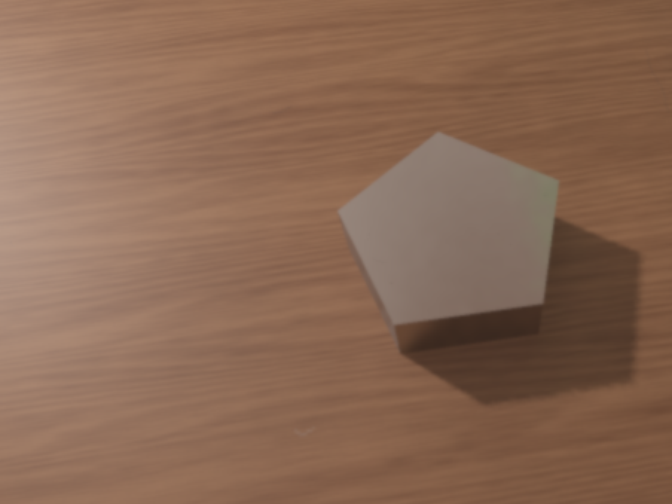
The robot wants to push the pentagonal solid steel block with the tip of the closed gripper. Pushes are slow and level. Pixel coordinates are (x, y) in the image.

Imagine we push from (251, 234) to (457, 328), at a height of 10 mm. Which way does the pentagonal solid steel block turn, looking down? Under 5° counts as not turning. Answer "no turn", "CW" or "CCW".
CCW
